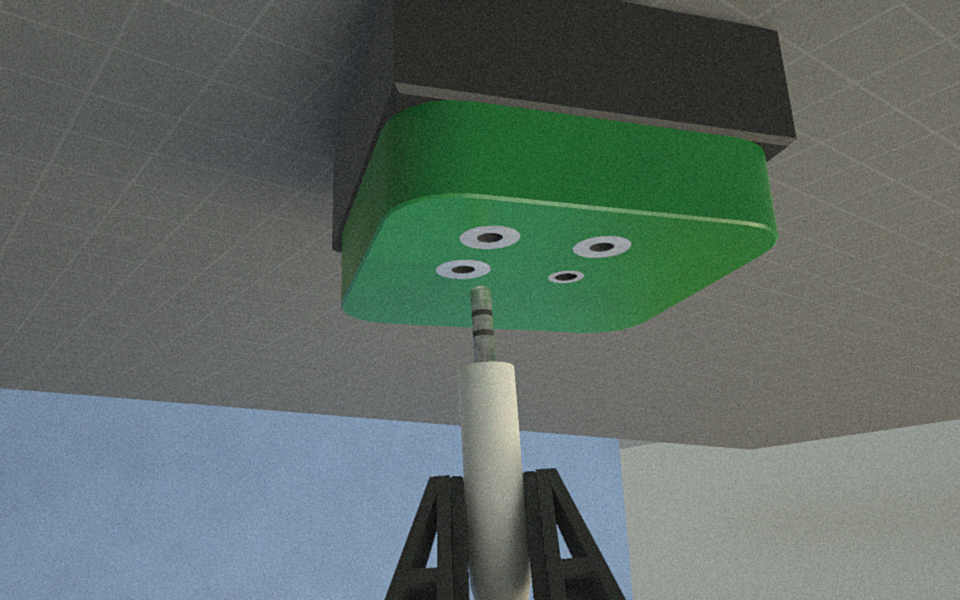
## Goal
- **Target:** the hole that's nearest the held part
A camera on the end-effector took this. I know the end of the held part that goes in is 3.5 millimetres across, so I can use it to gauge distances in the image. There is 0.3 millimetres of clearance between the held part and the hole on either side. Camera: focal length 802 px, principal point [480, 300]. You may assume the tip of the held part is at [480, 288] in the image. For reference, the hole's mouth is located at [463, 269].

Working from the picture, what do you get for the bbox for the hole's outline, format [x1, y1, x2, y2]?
[451, 265, 475, 273]
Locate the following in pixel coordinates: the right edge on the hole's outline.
[475, 269]
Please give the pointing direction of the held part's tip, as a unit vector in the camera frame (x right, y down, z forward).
[-0.06, -0.95, 0.32]
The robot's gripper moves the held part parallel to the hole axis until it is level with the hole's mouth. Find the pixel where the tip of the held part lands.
[479, 263]
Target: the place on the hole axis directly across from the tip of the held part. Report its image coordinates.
[464, 294]
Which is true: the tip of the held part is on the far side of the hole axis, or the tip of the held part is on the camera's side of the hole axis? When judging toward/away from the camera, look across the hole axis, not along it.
camera's side
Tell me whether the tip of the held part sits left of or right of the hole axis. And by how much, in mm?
right, 3 mm
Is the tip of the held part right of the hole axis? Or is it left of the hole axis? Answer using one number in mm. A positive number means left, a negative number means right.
-3
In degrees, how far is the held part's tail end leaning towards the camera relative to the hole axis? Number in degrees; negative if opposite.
+1
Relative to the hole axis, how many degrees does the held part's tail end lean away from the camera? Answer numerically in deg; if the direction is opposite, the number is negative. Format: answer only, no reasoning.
-1
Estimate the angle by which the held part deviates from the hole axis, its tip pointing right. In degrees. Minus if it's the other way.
-1
